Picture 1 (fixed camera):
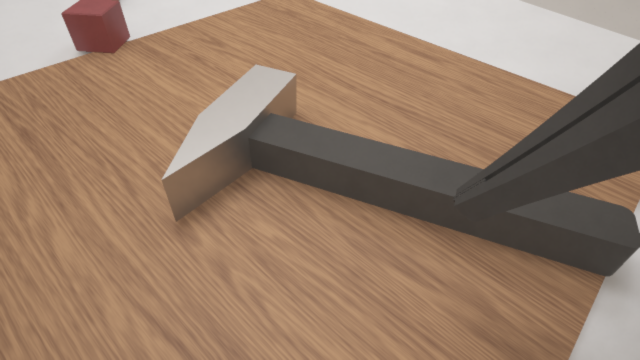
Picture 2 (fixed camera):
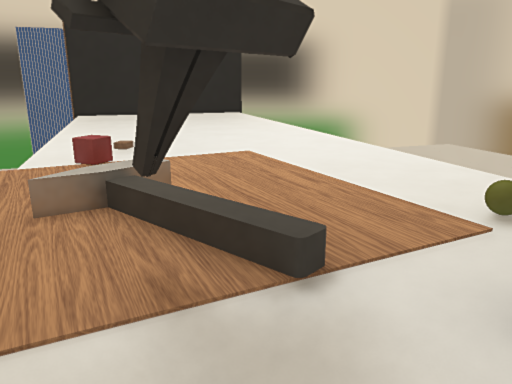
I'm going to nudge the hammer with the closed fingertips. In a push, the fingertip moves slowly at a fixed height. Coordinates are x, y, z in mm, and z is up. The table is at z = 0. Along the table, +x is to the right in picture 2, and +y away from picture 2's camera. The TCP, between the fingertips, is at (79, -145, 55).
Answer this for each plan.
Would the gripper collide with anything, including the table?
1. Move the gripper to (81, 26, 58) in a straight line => No.
